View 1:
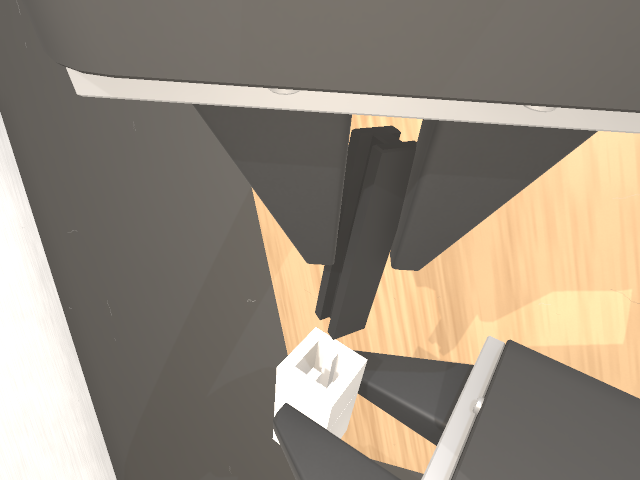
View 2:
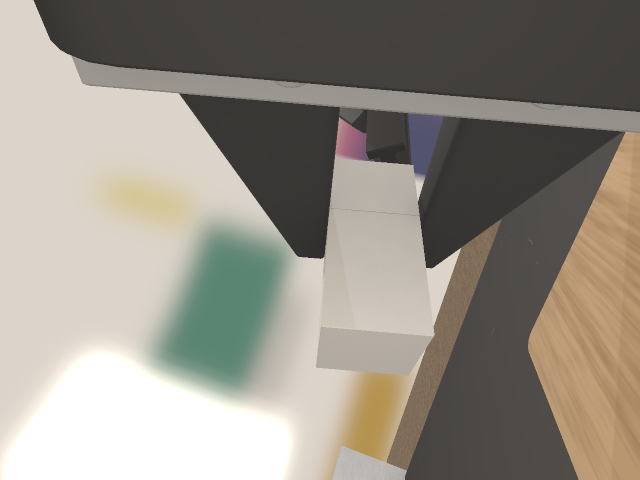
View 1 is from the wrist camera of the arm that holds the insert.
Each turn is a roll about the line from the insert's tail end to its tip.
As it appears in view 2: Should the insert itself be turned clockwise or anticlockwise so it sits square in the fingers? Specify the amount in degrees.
31° anticlockwise
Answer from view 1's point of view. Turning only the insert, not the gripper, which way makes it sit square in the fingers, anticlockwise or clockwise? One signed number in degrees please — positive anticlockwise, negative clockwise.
-31
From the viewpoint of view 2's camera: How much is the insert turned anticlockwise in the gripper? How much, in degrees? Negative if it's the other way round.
-31
